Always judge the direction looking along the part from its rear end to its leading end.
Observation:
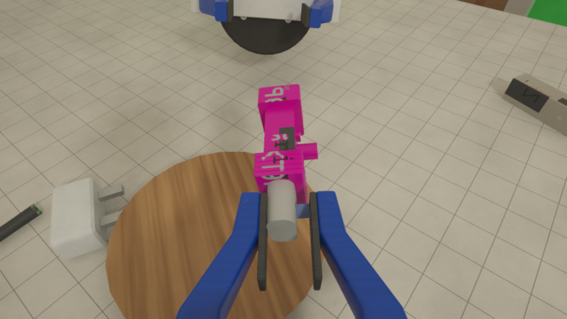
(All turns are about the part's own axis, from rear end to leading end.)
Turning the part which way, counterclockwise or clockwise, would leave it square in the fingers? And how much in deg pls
6 degrees clockwise
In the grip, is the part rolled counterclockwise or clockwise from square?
Counterclockwise
